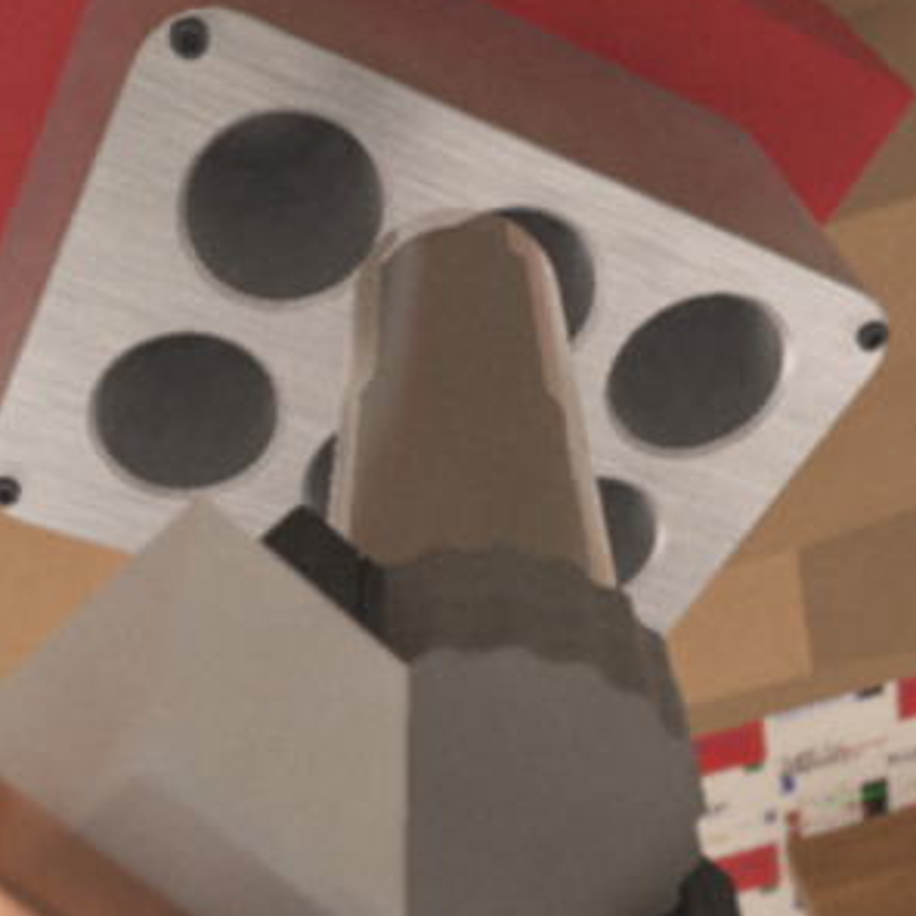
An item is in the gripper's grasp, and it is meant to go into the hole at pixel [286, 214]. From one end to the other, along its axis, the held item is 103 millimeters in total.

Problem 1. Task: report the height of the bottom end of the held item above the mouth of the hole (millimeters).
33.4
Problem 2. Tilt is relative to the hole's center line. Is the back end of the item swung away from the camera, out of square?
No
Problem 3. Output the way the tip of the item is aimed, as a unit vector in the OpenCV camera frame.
[0.04, -0.57, 0.82]
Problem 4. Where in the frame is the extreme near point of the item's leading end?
(433, 218)
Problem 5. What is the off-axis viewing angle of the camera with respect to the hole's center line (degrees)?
27
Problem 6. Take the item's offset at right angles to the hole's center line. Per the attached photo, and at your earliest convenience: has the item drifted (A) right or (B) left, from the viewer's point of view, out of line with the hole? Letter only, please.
A
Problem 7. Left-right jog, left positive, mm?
18.4 mm
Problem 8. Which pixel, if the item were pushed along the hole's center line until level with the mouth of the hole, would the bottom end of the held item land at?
(412, 192)
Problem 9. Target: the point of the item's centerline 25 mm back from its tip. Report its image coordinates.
(458, 388)
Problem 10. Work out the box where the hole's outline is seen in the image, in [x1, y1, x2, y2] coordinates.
[184, 115, 385, 305]
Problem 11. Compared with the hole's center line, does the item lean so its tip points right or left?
right
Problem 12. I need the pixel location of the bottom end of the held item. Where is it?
(454, 307)
